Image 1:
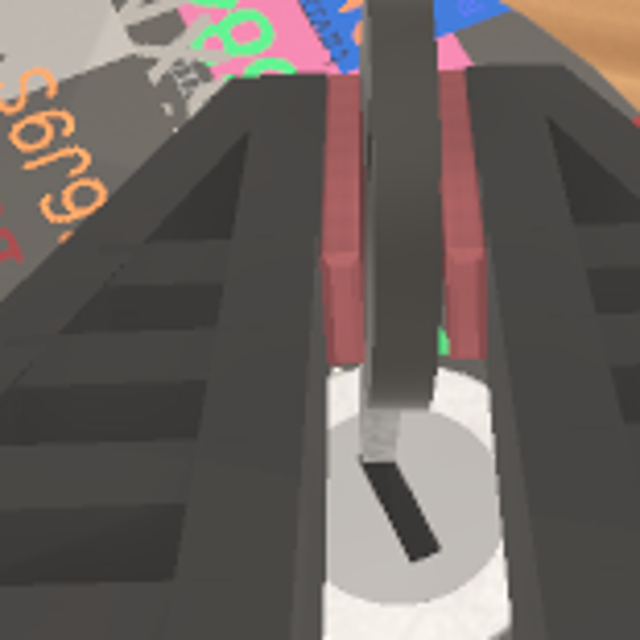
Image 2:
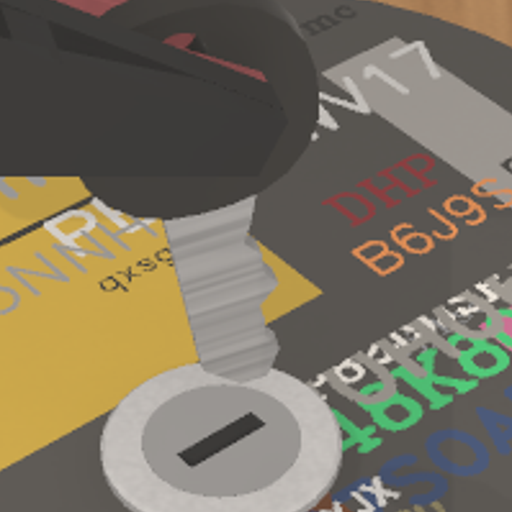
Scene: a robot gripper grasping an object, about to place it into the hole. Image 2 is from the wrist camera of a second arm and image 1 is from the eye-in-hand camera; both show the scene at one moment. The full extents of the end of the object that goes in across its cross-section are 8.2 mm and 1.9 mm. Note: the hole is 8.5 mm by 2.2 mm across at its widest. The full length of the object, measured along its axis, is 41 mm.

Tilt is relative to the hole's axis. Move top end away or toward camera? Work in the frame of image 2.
away

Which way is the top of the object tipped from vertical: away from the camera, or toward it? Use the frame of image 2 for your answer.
toward

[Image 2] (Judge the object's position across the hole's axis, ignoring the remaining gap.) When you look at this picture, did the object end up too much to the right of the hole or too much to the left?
right

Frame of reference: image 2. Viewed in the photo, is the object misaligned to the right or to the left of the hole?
Right

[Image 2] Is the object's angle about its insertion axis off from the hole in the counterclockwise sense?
No.

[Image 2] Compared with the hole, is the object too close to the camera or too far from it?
Too far

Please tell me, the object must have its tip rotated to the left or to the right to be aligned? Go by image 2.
To the left.
